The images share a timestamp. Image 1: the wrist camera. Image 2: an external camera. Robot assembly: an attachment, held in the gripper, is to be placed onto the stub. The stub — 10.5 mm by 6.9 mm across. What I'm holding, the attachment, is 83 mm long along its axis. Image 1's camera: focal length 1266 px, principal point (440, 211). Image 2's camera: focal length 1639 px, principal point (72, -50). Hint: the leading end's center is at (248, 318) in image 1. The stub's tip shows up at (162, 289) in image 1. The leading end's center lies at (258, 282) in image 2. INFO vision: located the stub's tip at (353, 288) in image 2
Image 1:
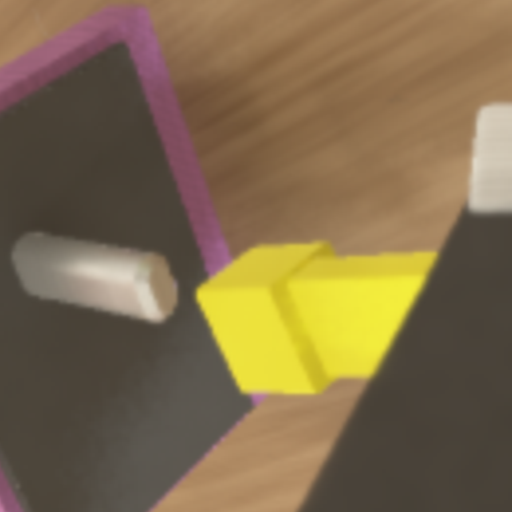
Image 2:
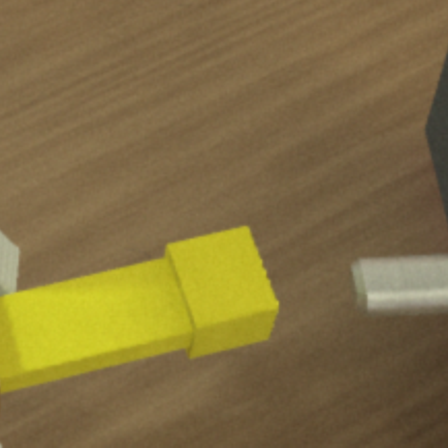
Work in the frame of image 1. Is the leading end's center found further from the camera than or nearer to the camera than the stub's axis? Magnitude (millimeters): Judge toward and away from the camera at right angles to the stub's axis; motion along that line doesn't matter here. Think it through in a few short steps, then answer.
Image 1: leading end at (248, 318), stub at (162, 289)
Image 2: leading end at (258, 282), stub at (353, 288)
Let g be the gap along the axis, d the offset away from image 1's camera, and s the offset downward in image 1
s ≈ 1.7 mm
In image 1 it looks 12.3 mm out along the axis: 0.71 g + 0.7 d = 12.3
In image 2 it looks 16.2 mm out along the axis: 0.98 g + 0.2 d - 0.05 s = 16.2
Solving: g = 16.4 mm, d = 0.9 mm
=> 0.9 mm further

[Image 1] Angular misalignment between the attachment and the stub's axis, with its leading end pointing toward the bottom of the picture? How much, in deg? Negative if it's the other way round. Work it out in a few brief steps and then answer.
Leading end at (248, 318)
20 mm back along its center line: (350, 317)
If it were straight, that would be at (363, 342)
The difference has a component of 22.1 px toward the top of the picture
At about 7.74 px/mm, that's 22.1 / 7.74 = 2.9 mm
Its rear end leans asin(2.9 / 20) = 8° that way, so its leading end points toward the bottom of the picture
=> 8

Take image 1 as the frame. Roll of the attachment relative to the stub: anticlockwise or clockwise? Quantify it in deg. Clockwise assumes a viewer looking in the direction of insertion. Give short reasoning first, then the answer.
Across its leading end, its midline runs from (225, 267) to (271, 368)
Matched to the stub, that would run from (223, 269) to (273, 366)
So it's rolled about 3° clockwise
=> 3 deg clockwise

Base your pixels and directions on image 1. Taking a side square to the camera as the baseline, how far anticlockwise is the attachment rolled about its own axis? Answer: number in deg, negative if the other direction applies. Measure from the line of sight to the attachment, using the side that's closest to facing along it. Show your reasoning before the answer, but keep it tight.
Across its leading end, its midline runs from (225, 267) to (271, 368)
Square to the camera, that would run from (248, 259) to (248, 378)
So it's rolled about 31° anticlockwise
=> 31

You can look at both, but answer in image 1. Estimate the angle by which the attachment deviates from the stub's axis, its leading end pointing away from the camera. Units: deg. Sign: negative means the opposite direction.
9

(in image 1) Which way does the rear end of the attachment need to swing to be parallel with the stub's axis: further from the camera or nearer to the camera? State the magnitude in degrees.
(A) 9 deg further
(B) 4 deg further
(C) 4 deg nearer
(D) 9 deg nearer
A
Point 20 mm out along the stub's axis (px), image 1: (266, 309)
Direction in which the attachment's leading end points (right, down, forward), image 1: [-0.76, 0.07, 0.65]
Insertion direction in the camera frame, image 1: [-0.83, -0.11, 0.55]
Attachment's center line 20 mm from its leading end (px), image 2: (149, 308)
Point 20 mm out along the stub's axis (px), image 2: (239, 293)
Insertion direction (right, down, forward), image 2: [1.00, -0.04, 0.05]
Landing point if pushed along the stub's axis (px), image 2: (351, 277)
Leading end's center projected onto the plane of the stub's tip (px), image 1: (164, 301)

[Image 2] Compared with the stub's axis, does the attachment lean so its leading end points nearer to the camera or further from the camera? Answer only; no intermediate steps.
Further

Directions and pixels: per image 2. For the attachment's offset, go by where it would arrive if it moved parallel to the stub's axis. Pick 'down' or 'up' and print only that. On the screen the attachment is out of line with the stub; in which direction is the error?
up

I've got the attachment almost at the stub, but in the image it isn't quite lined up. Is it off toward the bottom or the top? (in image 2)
top
